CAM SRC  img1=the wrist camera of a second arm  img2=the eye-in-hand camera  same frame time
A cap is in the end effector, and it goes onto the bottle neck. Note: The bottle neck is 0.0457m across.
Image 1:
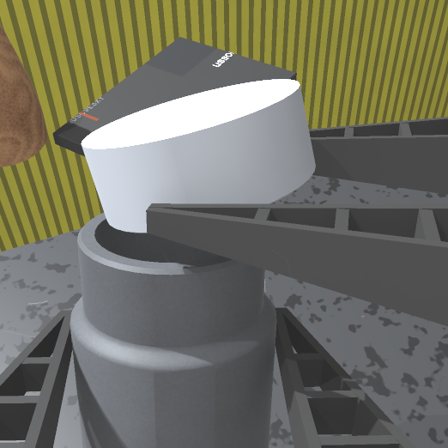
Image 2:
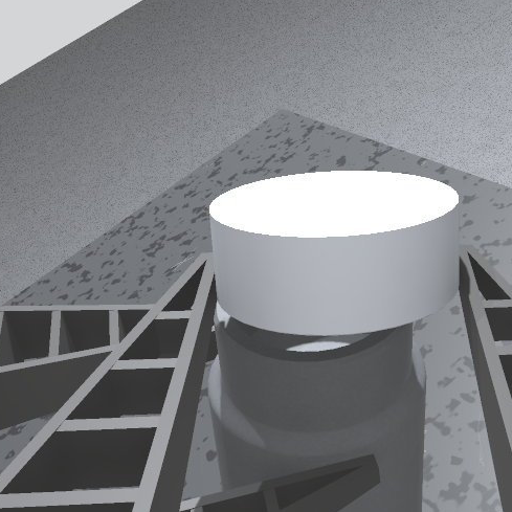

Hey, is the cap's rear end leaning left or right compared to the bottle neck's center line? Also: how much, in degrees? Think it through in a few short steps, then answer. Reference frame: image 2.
Leading end at (339, 284)
10 mm back along its center line: (336, 240)
If it were straight, that would be at (337, 246)
The difference has a component of 0.2 px left
At about 4.76 px/mm, that's 0.2 / 4.76 = 0.0 mm
Its rear end leans asin(0.0 / 10) = 0° that way
=> 0°

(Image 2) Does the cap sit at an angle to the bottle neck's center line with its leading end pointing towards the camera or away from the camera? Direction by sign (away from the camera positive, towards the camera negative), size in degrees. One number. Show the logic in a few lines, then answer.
Leading end at (339, 284)
10 mm back along its center line: (336, 240)
If it were straight, that would be at (337, 246)
The difference has a component of 6.8 px away from the camera
At about 2.61 px/mm, that's 6.8 / 2.61 = 2.6 mm
Its rear end leans asin(2.6 / 10) = 15° that way, so its leading end points towards the camera
=> -15

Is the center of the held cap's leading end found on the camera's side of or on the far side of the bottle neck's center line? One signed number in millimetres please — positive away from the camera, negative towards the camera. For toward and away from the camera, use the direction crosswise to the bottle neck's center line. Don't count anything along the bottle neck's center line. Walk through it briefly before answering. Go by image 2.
Image 2: leading end at (339, 284), bottle neck at (313, 296)
Image 1: leading end at (209, 189), bottle neck at (172, 230)
Let g be the gap along the axis, d the offset away from image 2's camera, and s the offset to the right in image 2
s ≈ 5.7 mm
In image 2 it looks 2.2 mm out along the axis: 0.8 g + 0.6 d - 0.01 s = 2.2
In image 1 it looks 9.2 mm across the axis (right is positive): -0.97 d + 0.23 s = 9.2
Solving: g = 8.9 mm, d = -8.1 mm
=> -8.1
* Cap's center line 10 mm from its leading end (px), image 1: (199, 149)
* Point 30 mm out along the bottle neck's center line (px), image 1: (170, 104)
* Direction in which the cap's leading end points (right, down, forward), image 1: [0.25, 0.88, 0.39]
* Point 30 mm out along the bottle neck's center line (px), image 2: (307, 182)
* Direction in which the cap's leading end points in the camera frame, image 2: [0.03, 0.97, 0.26]
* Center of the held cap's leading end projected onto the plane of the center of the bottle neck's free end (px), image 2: (340, 317)
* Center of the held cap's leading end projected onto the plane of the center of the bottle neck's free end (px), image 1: (209, 223)
